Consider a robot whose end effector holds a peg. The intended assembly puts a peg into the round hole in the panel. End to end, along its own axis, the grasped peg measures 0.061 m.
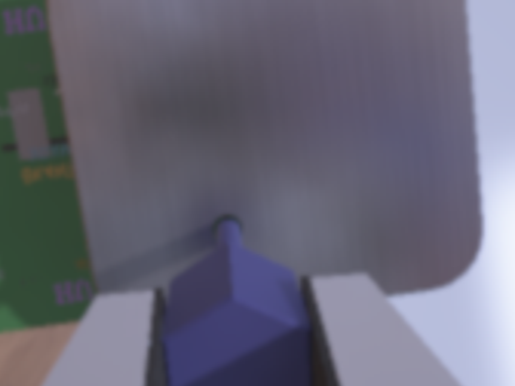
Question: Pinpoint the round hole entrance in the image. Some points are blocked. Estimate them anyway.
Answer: (227, 229)
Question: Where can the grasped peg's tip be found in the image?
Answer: (228, 231)
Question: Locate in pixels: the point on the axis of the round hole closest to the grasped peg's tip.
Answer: (227, 230)
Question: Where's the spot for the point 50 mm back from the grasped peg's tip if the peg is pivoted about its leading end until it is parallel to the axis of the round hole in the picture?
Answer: (242, 288)
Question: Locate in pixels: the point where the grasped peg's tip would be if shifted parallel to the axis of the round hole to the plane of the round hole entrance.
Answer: (227, 229)
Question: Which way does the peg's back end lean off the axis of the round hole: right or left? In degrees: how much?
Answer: Left, 0.8°
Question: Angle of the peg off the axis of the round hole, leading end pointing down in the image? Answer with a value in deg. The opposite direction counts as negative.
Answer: -6.9
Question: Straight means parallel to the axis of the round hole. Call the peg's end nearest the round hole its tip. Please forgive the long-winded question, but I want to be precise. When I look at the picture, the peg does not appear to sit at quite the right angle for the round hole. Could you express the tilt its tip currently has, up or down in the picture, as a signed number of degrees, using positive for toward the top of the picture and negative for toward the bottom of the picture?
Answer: +6.9°
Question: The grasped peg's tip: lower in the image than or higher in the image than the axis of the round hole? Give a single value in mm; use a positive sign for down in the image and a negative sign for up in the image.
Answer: 0.1
